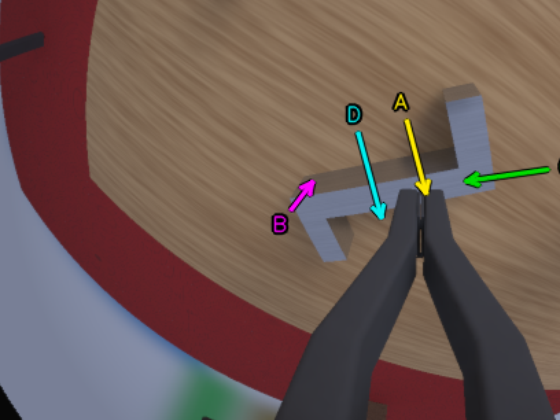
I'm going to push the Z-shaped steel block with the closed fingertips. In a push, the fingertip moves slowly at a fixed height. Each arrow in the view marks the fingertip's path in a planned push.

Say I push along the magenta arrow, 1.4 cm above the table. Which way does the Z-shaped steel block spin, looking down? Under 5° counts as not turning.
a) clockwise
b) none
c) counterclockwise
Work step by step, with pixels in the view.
The push goes from [291, 209] to [312, 182].
In the view, it goes mostly up.
The center of mass is at [389, 183].
The push's line passes left of the center of mass.
Pushing up, left of the center of mass, turns it clockwise.
Answer: a
